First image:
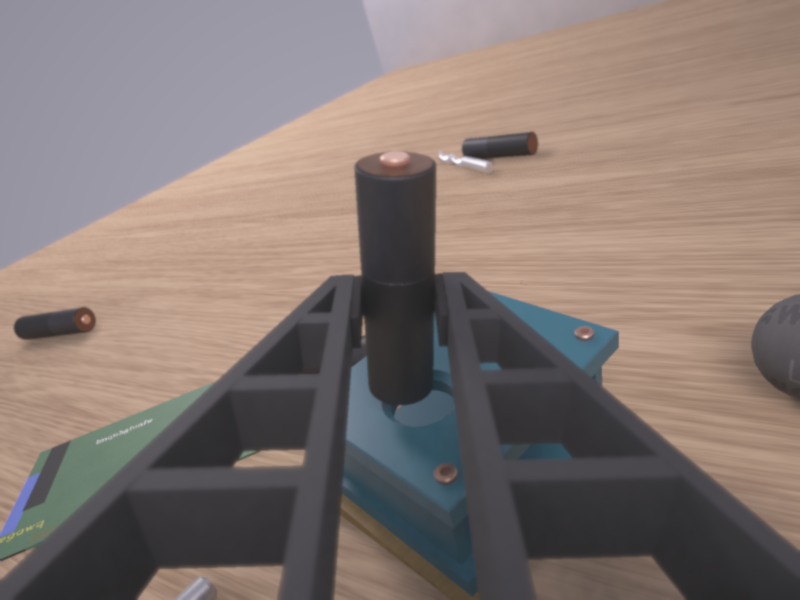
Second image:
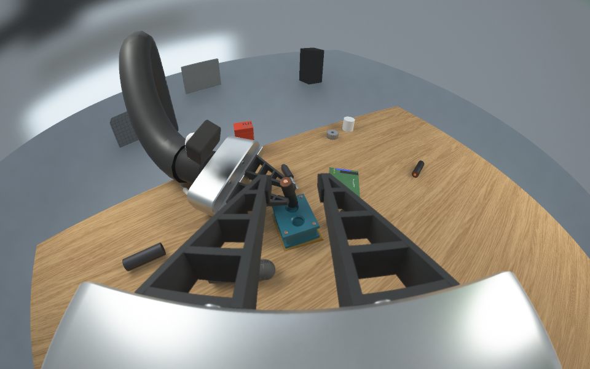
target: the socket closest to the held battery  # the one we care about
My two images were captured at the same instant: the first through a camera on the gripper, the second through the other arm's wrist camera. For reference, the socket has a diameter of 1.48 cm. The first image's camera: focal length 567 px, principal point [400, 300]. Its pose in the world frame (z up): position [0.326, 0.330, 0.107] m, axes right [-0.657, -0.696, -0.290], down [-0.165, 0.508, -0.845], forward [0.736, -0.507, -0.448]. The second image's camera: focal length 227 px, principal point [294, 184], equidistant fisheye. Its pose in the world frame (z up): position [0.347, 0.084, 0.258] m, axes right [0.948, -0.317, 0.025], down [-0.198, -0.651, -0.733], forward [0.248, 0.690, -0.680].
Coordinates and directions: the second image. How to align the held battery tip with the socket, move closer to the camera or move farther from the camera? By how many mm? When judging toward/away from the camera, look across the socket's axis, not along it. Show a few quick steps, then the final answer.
The second image: leading end at [292, 203], socket at [291, 207]
The first image: leading end at [400, 384], socket at [421, 396]
Let g be the gap along the axis, d the offset away from the second image's camera, and s the offset to the right in the second image
s ≈ 1.9 mm
In the second image it looks 5.2 mm out along the axis: 0.64 g + 0.77 d = 5.2
In the first image it looks 3.6 mm out along the axis: 0.75 g - 0.27 d + 0.61 s = 3.6
Solving: g = 4.4 mm, d = 3.1 mm
Final answer: 3.1 mm closer
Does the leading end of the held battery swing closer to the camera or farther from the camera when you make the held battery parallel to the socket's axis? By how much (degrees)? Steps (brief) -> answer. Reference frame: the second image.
Leading end at [292, 203]
50 mm back along its center line: [285, 181]
If it were straight, that would be at [289, 175]
The difference has a component of 5.0 px closer to the camera
At about 0.59 px/mm, that's 5.0 / 0.59 = 8.5 mm
Its rear end leans asin(8.5 / 50) = 10° that way, so its leading end points farther from the camera
Final answer: 10° closer
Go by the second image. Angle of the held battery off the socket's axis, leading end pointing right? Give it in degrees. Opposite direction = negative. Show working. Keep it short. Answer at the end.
Leading end at [292, 203]
50 mm back along its center line: [285, 181]
If it were straight, that would be at [289, 175]
The difference has a component of 4.4 px left
At about 0.86 px/mm, that's 4.4 / 0.86 = 5.1 mm
Its rear end leans asin(5.1 / 50) = 6° that way, so its leading end points right
Final answer: 6
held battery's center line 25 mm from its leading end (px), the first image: [398, 287]
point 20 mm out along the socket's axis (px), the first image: [401, 324]
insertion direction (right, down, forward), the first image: [0.22, 0.82, 0.52]
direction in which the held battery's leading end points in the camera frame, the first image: [0.02, 0.85, 0.53]
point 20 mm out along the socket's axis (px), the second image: [290, 197]
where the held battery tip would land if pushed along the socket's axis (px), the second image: [293, 205]
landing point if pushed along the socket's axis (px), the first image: [405, 399]
